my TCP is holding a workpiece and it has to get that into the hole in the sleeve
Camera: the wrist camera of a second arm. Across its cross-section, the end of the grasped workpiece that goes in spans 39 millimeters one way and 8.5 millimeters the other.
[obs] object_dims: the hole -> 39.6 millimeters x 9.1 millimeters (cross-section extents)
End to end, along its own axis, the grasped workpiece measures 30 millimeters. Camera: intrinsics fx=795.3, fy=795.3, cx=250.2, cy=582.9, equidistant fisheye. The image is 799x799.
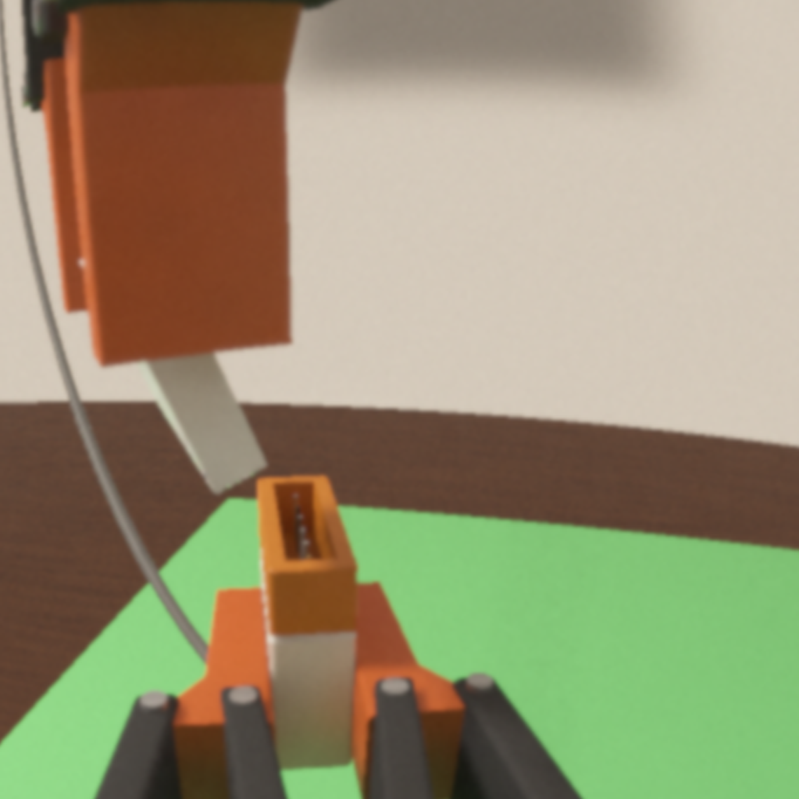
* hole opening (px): [301, 516]
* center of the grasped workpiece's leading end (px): [204, 429]
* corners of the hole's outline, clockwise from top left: [272, 482], [314, 480], [337, 559], [285, 561]
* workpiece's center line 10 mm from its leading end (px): [179, 379]
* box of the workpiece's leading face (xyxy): [156, 378, 267, 495]
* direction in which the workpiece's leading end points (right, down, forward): [0.37, 0.68, 0.63]
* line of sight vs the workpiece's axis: 62°
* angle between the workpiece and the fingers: 23°
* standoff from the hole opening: 23.4 mm
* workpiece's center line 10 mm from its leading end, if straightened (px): [201, 369]
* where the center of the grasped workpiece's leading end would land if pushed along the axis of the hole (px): [213, 557]

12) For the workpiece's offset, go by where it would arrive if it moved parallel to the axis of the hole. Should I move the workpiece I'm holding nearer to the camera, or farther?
I should move it farther.

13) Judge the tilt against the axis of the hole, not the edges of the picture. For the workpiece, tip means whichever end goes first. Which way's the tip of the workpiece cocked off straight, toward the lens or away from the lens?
Away

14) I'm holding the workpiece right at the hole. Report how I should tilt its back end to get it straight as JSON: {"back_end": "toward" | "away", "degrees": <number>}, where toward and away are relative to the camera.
{"back_end": "away", "degrees": 15}

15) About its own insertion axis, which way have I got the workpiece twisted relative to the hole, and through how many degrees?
Counterclockwise, through 15 degrees.

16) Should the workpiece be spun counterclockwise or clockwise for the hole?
Clockwise

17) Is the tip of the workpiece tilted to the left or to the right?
The tip is tilted to the right.

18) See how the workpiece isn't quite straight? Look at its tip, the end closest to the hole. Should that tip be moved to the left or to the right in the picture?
Left
